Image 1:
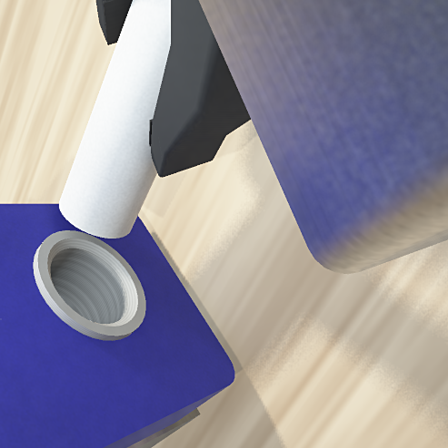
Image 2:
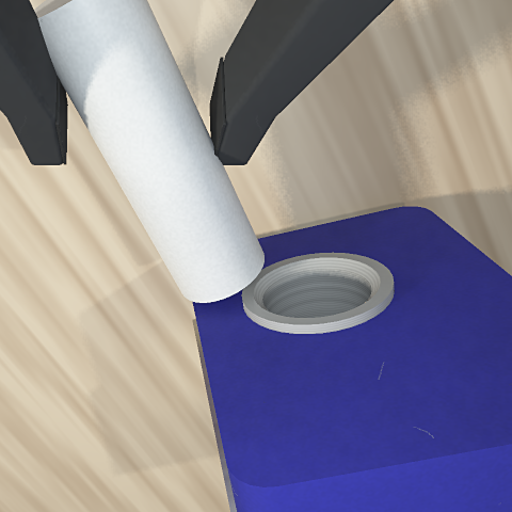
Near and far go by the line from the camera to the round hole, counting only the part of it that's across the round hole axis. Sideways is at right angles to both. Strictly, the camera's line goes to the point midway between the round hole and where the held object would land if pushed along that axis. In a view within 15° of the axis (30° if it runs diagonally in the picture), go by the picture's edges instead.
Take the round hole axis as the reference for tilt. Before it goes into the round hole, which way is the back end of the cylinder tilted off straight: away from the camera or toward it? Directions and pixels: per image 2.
The back end is tilted 9° toward the camera.

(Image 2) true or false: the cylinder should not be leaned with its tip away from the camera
true

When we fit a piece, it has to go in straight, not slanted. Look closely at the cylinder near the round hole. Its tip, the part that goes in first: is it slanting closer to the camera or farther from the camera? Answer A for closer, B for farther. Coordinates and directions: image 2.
B

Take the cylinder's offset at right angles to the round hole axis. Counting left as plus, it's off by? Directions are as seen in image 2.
20 mm

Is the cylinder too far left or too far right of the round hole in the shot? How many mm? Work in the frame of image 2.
Left, 20 mm

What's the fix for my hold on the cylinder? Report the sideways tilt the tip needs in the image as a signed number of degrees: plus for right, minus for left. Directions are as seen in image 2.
-13°

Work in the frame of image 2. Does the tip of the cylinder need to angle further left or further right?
Further left

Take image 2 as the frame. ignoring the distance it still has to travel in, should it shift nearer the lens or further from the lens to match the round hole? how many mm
nearer the lens, 8 mm
